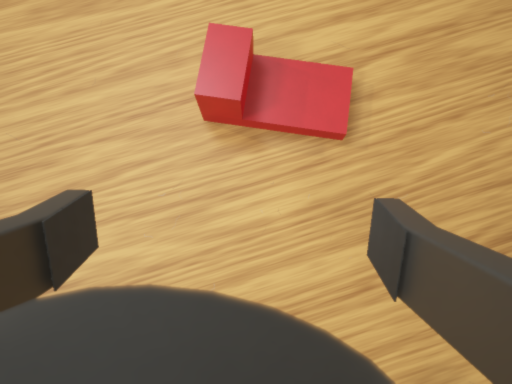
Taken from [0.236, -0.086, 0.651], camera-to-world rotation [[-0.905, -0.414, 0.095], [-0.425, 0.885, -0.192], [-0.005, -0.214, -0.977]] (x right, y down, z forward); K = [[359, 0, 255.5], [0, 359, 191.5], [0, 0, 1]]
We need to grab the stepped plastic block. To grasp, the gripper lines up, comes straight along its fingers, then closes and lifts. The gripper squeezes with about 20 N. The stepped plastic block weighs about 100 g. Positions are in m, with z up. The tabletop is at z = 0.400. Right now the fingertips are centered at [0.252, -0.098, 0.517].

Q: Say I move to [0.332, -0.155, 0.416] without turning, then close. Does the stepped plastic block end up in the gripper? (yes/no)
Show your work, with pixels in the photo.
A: Open fingertips: [102, 119] and [248, 123]
Their height above the table: 0.016 m
Way in: clear.
The fingers overlap it by 0.011 m from their tips.
They meet a corner or a slope.
That's too steep for friction to hold.
Answer: no
